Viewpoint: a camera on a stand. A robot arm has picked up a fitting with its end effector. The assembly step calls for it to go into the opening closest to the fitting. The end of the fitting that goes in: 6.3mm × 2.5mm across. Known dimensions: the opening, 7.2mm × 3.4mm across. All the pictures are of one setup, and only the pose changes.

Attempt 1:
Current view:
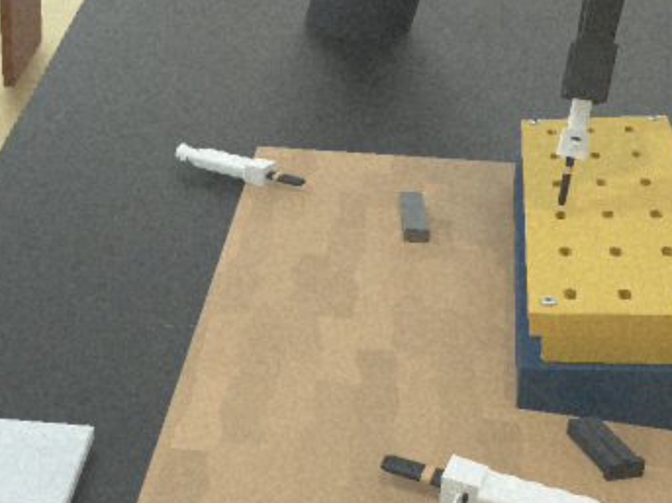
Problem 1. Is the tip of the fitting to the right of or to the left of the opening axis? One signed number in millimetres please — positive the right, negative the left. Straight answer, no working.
0.0

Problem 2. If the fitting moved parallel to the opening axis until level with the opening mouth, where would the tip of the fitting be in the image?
[561, 213]

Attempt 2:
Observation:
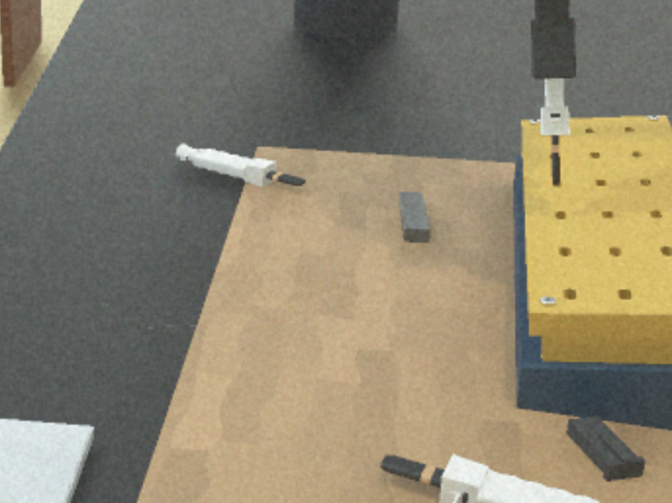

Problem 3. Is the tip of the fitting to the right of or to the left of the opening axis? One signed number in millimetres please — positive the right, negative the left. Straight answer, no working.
-1.4

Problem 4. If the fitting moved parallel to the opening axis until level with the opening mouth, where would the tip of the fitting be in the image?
[556, 215]

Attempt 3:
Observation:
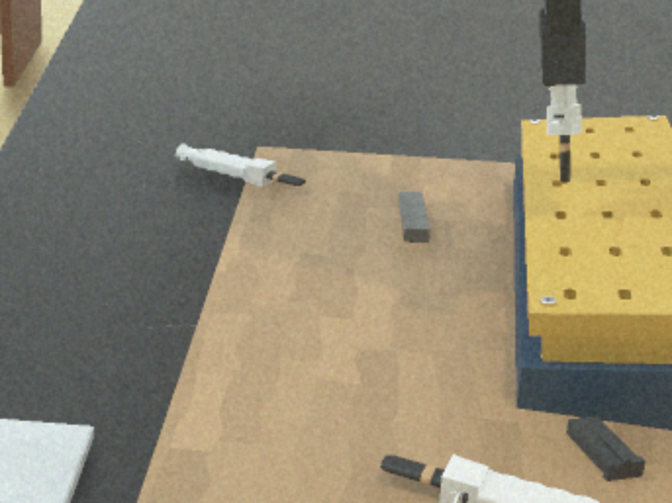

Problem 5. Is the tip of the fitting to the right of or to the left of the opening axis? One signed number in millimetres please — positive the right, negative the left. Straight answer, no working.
+1.7

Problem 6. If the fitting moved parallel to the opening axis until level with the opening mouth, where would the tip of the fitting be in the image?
[566, 214]

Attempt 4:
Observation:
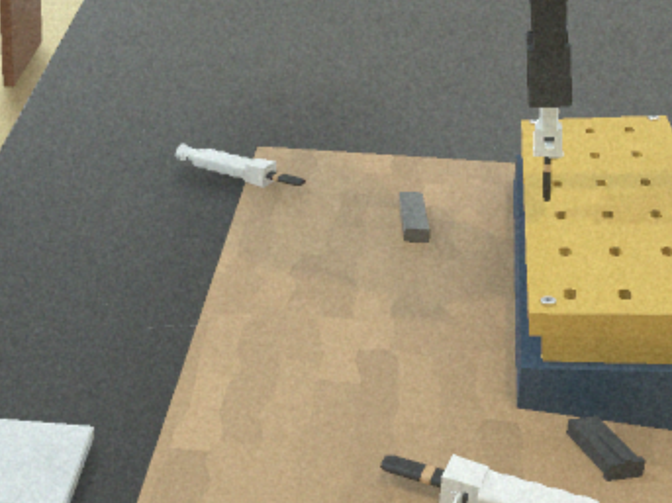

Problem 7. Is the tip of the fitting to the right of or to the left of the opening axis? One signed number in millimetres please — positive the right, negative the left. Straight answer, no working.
-4.6

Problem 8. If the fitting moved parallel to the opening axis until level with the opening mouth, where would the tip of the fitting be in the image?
[546, 214]

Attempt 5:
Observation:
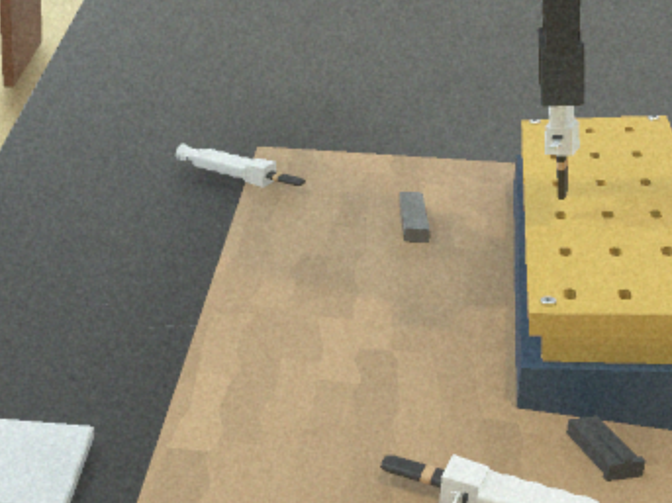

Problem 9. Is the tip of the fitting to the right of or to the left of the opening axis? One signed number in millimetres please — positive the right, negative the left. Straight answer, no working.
+0.5

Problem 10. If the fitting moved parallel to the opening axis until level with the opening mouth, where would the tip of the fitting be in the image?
[562, 216]

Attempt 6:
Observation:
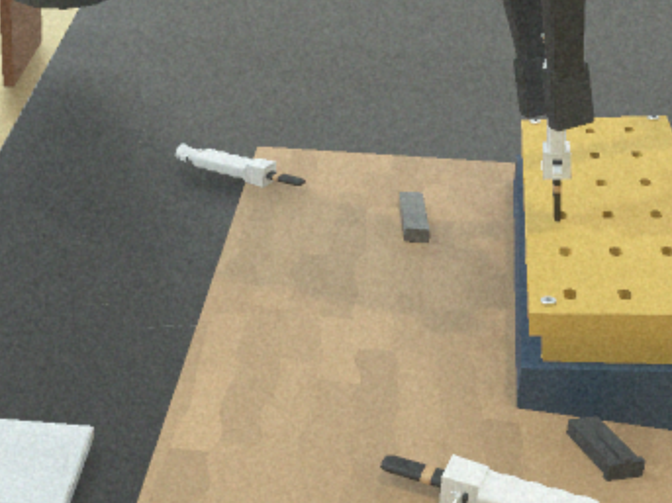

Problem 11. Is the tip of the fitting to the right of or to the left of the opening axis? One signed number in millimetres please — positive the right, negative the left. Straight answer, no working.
-1.2

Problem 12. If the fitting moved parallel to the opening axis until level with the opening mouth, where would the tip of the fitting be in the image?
[557, 219]

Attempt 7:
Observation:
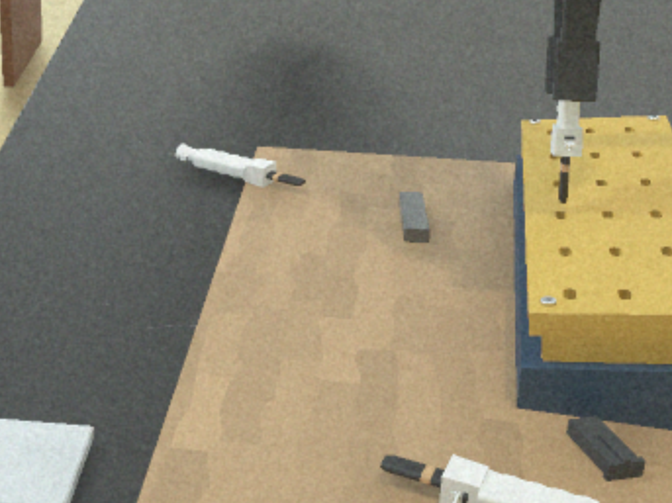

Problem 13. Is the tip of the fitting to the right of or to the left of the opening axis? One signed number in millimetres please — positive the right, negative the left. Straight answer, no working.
+0.5

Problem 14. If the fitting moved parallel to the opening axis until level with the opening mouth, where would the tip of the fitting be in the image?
[562, 211]

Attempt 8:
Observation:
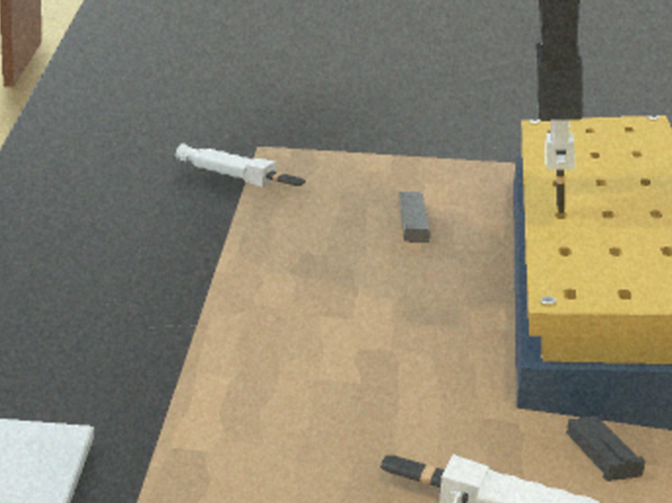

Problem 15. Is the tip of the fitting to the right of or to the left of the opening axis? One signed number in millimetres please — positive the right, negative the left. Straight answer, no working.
0.0

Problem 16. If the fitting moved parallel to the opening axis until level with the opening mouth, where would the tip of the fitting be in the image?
[561, 214]
